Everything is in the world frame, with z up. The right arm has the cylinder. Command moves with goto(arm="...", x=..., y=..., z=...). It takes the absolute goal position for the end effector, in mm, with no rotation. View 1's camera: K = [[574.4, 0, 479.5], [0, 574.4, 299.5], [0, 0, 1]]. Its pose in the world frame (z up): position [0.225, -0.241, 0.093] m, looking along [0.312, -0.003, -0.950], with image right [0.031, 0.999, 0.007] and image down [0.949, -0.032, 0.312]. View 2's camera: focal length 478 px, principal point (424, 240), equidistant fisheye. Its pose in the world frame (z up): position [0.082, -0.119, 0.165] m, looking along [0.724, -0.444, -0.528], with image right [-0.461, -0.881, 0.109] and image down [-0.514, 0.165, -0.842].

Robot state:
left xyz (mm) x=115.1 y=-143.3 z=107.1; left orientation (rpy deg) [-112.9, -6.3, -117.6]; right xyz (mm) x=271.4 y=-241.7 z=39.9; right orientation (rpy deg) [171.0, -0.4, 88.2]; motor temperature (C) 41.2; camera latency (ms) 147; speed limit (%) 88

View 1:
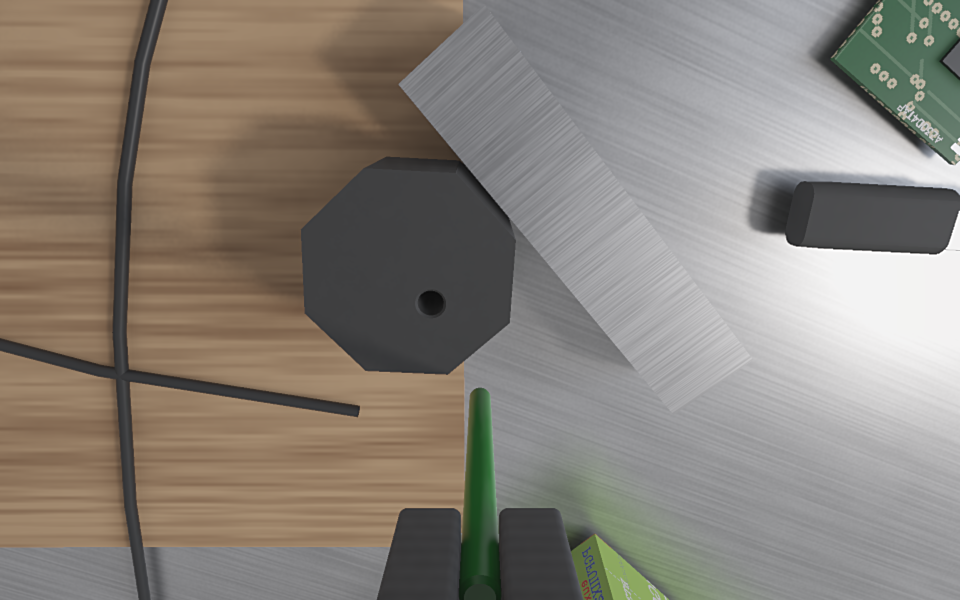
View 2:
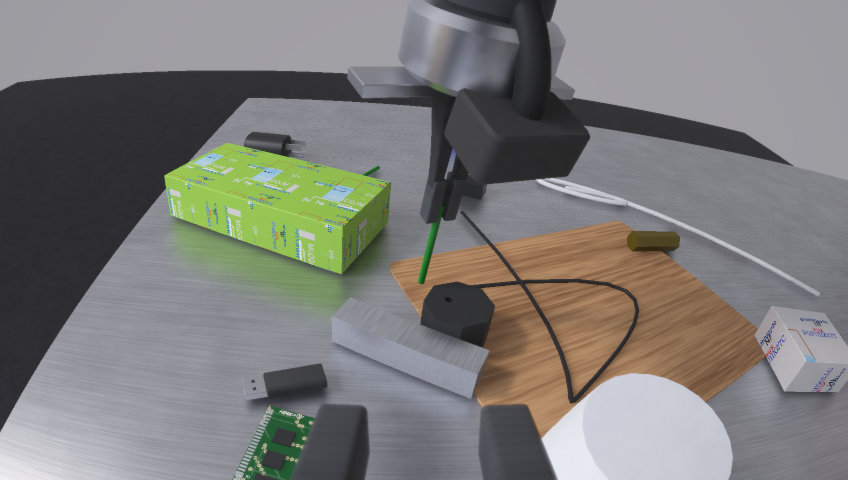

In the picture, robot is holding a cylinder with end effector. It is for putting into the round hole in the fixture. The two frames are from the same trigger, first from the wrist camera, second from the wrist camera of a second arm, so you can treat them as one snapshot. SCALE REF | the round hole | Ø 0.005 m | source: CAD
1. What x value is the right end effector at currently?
271.4
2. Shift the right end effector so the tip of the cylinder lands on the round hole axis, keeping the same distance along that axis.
goto(arm="right", x=251.6, y=-250.5, z=39.9)
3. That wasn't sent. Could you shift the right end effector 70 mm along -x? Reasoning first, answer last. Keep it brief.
Now at x=271.4 y=-241.7 z=39.9
Move by x=-70.0 y=0.0 z=0.0
x: 271.4 - 70.0 = 201.4
y: -241.7 + 0.0 = -241.7
z: 39.9 + 0.0 = 39.9
Answer: goto(arm="right", x=201.4, y=-241.7, z=39.9)
